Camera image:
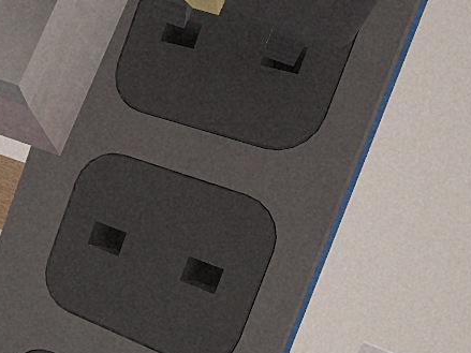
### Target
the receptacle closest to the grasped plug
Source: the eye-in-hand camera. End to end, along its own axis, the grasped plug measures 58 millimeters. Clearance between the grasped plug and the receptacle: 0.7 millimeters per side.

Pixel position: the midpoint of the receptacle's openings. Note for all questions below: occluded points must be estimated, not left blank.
(230, 44)
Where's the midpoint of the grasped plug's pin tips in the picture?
(225, 34)
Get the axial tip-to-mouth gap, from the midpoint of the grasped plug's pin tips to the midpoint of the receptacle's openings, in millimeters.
5.6
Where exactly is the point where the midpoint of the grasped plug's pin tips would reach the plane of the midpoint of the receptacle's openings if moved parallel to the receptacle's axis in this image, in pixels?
(229, 46)
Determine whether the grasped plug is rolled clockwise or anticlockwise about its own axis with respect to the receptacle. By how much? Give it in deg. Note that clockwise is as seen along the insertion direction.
1° anticlockwise
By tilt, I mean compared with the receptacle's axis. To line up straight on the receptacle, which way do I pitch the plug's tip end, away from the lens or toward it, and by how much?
Away from the lens, 2°
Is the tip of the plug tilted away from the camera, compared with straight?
No
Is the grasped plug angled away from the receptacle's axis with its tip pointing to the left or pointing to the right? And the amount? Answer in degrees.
18° left
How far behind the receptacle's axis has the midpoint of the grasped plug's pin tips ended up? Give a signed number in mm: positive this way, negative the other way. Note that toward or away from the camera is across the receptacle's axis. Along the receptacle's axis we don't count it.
-0.5
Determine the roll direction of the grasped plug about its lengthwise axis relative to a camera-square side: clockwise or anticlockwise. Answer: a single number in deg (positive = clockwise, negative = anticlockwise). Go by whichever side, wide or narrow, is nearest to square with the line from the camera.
7
